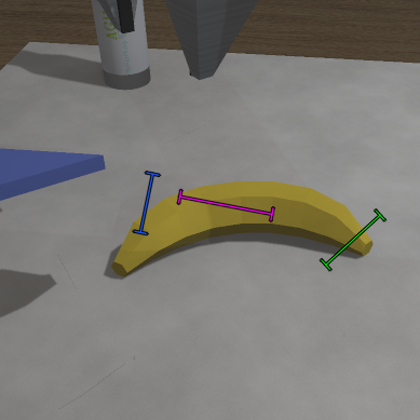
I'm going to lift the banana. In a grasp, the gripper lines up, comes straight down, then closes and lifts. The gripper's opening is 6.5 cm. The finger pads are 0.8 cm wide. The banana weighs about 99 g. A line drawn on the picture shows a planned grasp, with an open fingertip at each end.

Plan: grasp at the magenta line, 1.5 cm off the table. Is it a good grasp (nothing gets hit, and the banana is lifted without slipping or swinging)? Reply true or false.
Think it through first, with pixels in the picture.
Open fingertips: [179, 196] and [272, 214]
Way in: a finger hits the banana at [273, 196].
Answer: false
